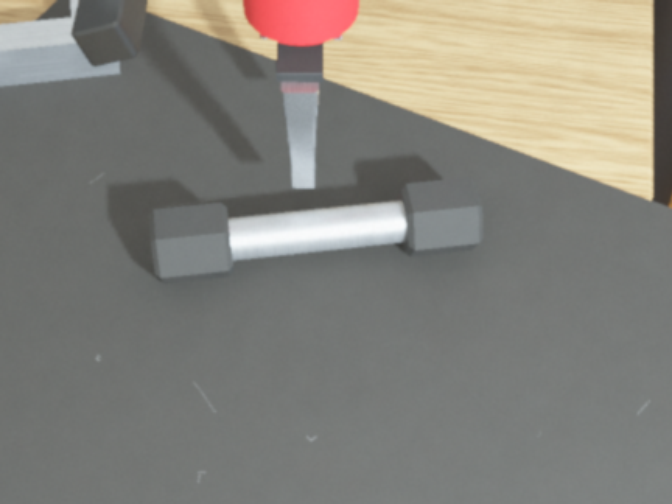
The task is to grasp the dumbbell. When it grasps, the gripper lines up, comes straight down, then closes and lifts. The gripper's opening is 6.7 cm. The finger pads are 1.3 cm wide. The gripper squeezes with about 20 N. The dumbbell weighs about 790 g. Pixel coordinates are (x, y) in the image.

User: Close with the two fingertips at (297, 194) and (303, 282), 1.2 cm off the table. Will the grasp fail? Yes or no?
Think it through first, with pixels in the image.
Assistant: Way in: clear.
The fingers overlap it by 1.9 cm from their tips.
Width at the pads: 2.4 cm
Once gripped, the pads press on it head-on.
Weight: about 790 g
Center of mass: (317, 230), 1.0 cm horizontally from the middle of where it's gripped
The pads can hold that.
Answer: No
